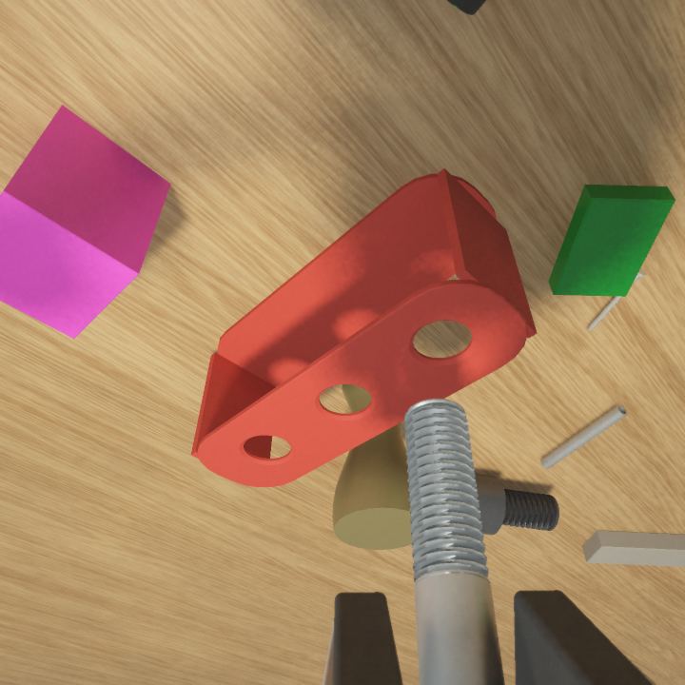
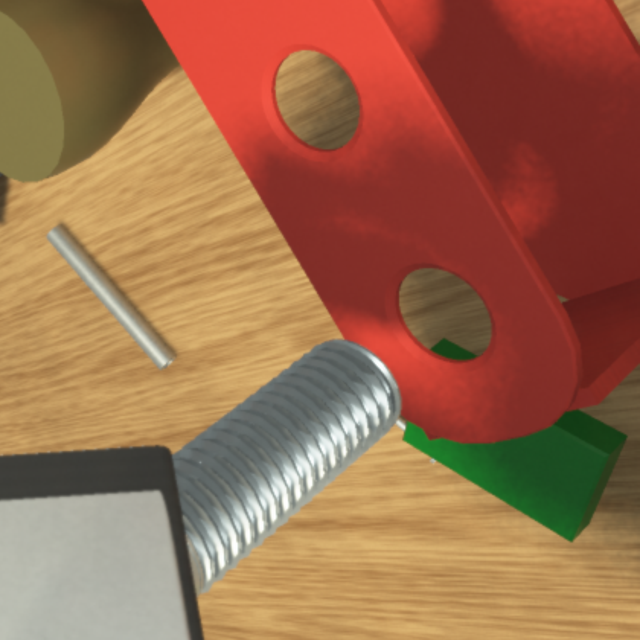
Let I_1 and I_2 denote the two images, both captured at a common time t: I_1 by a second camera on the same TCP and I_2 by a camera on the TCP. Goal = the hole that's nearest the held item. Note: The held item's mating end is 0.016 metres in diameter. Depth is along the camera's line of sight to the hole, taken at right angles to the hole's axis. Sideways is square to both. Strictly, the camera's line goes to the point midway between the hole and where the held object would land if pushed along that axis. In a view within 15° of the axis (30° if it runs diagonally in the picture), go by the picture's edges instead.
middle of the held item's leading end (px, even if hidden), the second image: (355, 385)
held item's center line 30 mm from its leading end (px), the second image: (222, 493)
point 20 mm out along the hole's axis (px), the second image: (364, 378)
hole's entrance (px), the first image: (442, 343)
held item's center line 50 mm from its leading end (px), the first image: (455, 620)

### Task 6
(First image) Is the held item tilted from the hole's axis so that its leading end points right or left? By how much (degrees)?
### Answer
right, 1.1°

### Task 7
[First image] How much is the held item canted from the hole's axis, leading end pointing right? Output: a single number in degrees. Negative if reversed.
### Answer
1.1

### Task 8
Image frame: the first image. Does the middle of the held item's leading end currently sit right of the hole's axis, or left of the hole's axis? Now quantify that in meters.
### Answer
left, 0.0046 m

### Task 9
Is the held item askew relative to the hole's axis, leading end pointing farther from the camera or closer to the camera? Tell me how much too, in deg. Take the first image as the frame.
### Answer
farther, 1.4°

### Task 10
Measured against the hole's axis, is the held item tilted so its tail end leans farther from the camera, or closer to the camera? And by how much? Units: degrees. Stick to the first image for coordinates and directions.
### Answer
closer, 1.4°
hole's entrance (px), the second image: (438, 319)
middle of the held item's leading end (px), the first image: (435, 415)
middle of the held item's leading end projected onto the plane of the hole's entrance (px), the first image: (425, 336)

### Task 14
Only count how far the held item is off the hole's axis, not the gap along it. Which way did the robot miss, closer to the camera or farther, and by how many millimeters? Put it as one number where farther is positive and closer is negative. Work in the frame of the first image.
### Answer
-4.0 mm
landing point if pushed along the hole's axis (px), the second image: (461, 300)
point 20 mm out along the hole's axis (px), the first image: (451, 399)
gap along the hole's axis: 0.0276 m

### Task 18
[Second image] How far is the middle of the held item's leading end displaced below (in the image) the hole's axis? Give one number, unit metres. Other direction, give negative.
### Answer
0.0000
